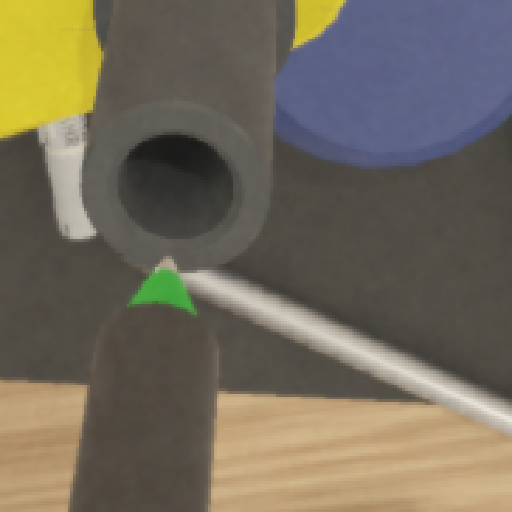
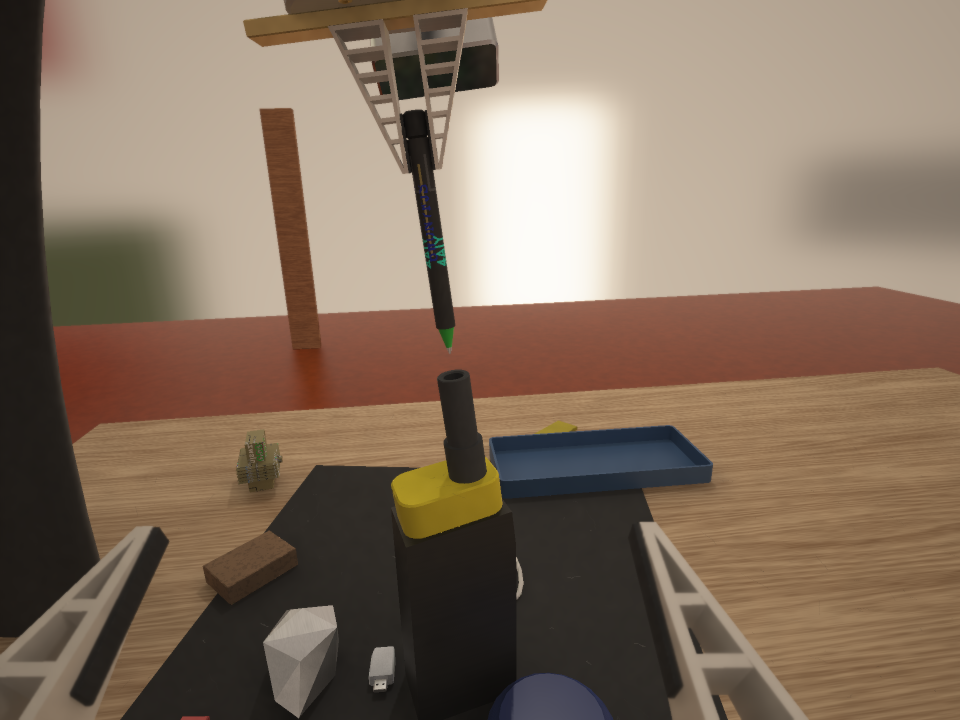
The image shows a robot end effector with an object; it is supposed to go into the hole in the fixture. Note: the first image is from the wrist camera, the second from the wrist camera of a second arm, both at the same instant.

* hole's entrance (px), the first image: (175, 192)
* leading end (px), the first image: (167, 262)
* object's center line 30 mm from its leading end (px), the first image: (142, 488)
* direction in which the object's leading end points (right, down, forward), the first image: [-0.01, -0.66, 0.75]
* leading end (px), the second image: (449, 353)
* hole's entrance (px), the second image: (453, 375)
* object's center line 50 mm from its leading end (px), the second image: (434, 249)
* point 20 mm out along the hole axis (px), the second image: (447, 336)
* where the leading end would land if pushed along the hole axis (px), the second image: (453, 375)
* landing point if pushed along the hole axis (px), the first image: (175, 193)

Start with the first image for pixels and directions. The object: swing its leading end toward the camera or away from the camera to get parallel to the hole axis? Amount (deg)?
0°
